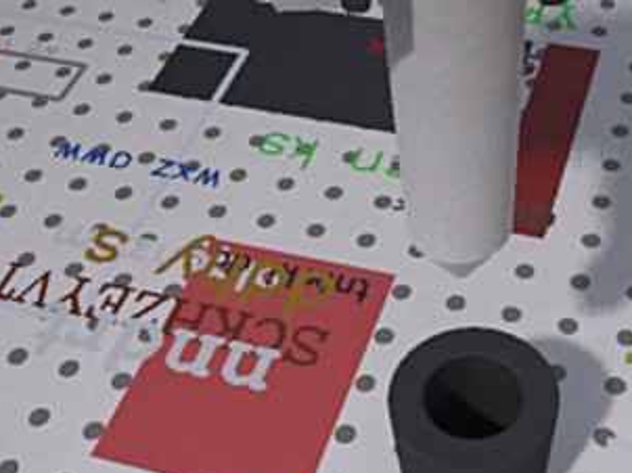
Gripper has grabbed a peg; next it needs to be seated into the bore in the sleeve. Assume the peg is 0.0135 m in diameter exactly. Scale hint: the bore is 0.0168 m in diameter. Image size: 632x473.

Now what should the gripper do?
Shift the peg 2 mm right and 4 mm towards the camera. Then push it straight in.

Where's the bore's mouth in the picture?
(473, 394)

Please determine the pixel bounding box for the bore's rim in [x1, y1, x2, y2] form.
[423, 353, 523, 438]

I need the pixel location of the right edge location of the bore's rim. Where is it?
(523, 393)

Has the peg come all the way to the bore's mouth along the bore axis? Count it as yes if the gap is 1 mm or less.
No

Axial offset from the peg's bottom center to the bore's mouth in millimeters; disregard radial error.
25 mm

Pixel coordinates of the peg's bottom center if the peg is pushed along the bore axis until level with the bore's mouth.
(462, 374)

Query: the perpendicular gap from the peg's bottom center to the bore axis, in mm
4 mm
